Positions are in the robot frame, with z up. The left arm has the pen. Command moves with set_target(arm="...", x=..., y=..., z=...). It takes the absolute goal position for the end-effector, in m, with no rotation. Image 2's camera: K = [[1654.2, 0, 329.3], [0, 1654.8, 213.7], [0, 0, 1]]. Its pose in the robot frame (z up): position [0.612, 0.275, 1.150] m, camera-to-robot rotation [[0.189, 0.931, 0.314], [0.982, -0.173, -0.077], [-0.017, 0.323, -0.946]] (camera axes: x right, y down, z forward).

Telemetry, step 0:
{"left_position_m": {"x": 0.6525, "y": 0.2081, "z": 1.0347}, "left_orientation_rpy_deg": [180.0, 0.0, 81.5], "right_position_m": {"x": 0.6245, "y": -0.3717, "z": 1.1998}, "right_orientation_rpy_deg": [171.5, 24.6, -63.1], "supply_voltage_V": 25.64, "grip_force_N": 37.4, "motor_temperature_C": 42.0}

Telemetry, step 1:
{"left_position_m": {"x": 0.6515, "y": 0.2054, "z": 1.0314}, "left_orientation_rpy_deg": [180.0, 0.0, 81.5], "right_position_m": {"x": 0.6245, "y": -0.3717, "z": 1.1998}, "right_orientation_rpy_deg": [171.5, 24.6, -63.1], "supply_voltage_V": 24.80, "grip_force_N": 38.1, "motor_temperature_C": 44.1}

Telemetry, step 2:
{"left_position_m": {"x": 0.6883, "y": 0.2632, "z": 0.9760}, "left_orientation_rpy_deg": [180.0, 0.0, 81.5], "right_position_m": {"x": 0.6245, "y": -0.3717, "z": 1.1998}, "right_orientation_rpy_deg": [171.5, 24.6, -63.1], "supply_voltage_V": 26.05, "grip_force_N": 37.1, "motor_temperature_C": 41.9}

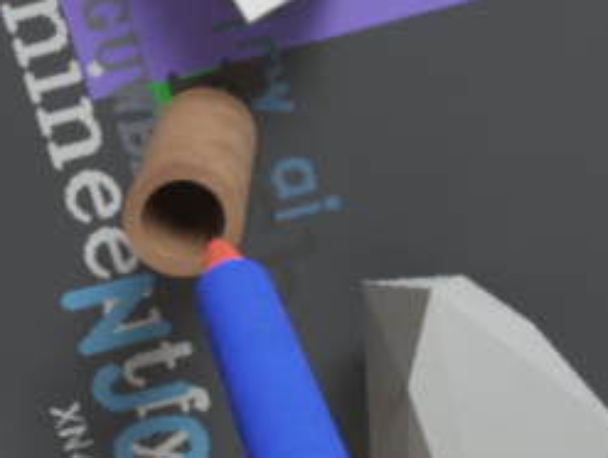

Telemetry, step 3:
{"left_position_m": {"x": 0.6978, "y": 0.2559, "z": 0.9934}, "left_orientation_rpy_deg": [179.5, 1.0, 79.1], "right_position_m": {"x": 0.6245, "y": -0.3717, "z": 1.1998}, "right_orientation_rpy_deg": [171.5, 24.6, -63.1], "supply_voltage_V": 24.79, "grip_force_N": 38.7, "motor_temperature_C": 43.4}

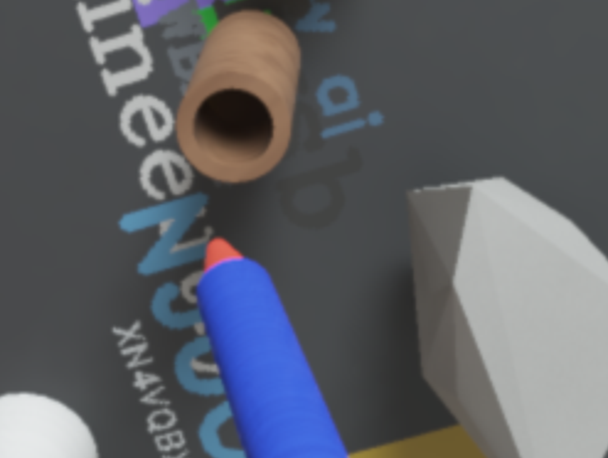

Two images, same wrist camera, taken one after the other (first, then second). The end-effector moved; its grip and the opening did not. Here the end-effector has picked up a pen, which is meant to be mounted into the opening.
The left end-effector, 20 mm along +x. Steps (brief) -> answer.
Now at {"x": 0.6978, "y": 0.2559, "z": 0.9934}
Move by {"x": 0.0200, "y": 0.0000, "z": 0.0000}
x: 0.6978 + 0.0200 = 0.7178
y: 0.2559 + 0.0000 = 0.2559
z: 0.9934 + 0.0000 = 0.9934
Answer: set_target(arm="left", x=0.7178, y=0.2559, z=0.9934)
